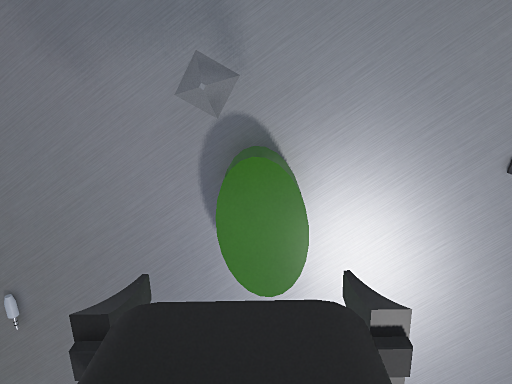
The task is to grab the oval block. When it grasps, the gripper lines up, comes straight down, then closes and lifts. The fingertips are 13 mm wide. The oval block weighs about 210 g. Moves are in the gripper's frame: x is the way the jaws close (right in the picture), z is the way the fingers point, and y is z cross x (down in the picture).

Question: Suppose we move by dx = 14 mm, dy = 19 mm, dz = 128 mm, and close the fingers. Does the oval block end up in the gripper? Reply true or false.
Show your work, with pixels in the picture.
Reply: Open fingertips: (215, 221) and (327, 218)
Their height above the table: 15 mm
Way in: clear.
The fingers overlap it by 25 mm from their tips.
Width at the pads: 66 mm
Once gripped, the pads press on it head-on.
Weight: about 210 g
Center of mass: (262, 220), 2 mm horizontally from the middle of where it's gripped
The pads can hold that.
Answer: true
